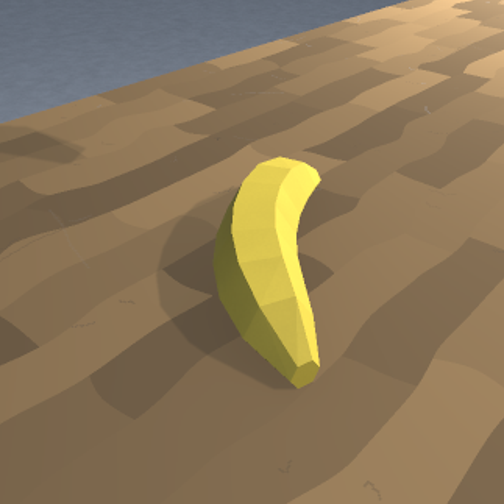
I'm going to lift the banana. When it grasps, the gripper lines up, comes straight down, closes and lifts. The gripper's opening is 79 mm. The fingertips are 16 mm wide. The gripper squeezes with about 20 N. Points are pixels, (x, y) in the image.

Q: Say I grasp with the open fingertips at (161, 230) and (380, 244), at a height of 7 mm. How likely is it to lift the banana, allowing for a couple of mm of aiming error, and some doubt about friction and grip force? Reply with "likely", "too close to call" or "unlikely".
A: likely
